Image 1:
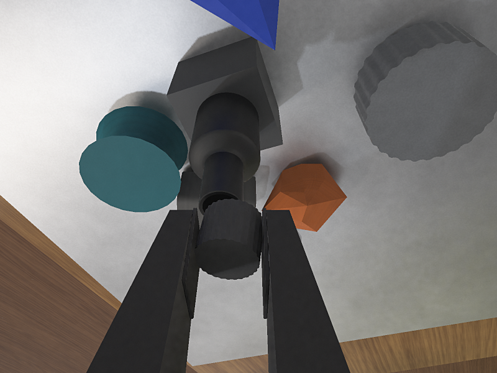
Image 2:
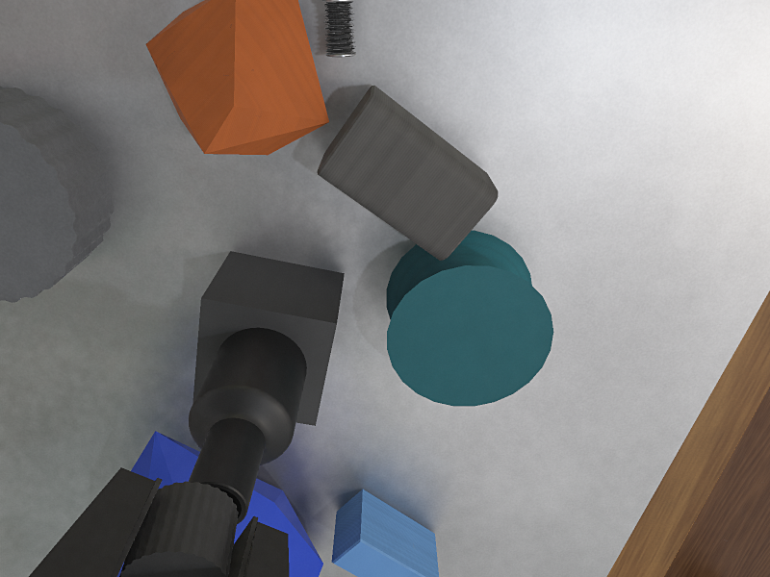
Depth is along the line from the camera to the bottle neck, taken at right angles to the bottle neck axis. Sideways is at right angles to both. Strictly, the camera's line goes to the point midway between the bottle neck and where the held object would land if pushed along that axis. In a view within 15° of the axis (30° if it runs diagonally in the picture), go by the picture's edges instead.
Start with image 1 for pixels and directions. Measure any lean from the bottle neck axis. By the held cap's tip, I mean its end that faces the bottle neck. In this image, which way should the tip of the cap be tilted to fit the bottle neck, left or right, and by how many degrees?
Left, 6.1 degrees

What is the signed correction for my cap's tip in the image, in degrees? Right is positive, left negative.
-6.1°

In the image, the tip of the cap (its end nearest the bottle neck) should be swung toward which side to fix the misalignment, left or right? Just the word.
left

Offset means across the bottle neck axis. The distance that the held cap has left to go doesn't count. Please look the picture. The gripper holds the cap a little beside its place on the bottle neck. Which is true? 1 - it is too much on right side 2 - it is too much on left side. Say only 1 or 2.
1

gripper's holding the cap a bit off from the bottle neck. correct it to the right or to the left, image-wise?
to the left

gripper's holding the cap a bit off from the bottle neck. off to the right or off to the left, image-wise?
to the right

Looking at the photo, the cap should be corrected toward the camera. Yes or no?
Yes

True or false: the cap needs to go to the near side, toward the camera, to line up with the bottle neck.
True
